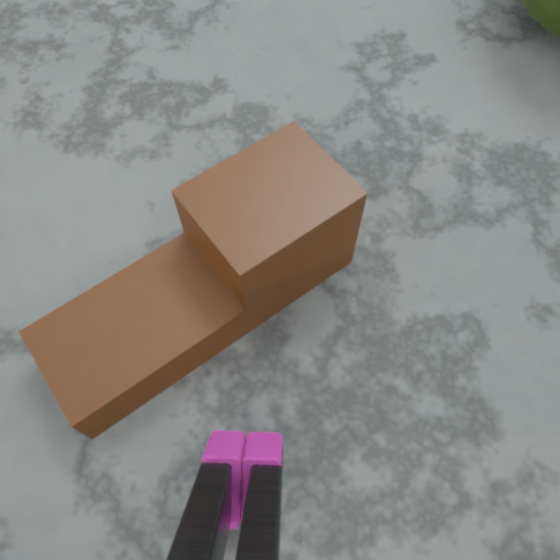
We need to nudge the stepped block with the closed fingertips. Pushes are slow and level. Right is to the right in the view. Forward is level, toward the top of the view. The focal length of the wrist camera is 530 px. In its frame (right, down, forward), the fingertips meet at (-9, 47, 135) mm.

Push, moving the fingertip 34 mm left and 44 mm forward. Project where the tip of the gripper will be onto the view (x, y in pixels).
(133, 305)

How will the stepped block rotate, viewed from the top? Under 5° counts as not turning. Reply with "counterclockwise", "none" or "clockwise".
clockwise
